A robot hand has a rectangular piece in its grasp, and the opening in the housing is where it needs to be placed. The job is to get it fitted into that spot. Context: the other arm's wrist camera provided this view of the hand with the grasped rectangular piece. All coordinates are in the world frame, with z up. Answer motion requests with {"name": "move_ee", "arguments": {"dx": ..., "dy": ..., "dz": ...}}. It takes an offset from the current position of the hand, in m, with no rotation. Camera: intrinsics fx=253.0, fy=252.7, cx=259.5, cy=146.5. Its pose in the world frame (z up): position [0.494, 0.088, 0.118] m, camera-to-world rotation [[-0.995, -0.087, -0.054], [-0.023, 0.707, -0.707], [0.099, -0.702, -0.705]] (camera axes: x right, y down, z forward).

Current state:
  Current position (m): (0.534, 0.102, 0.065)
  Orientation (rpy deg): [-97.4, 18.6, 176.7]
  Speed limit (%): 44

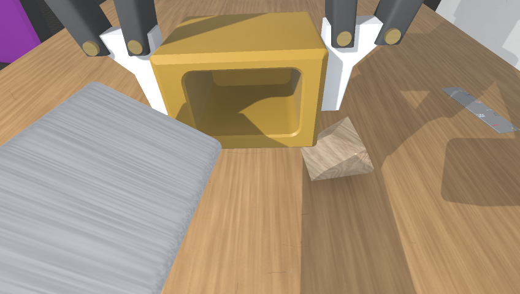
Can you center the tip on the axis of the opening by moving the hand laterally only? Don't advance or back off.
{"name": "move_ee", "arguments": {"dx": -0.026, "dy": 0.000, "dz": 0.003}}

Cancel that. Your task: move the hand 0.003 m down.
{"name": "move_ee", "arguments": {"dx": 0.000, "dy": 0.000, "dz": -0.003}}
